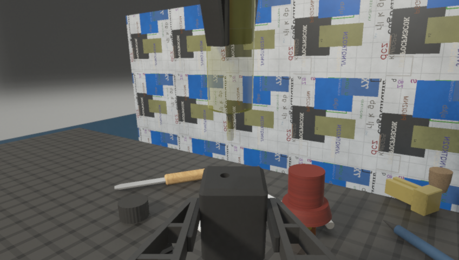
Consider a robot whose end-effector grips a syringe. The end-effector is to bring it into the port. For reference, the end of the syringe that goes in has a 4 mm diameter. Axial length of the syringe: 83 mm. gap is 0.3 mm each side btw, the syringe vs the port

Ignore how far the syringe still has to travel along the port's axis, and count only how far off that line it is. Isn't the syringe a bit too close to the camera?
No
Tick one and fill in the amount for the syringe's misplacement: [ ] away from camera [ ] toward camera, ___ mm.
Away from camera, 7 mm
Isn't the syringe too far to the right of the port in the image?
Yes
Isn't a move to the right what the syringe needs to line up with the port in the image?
No
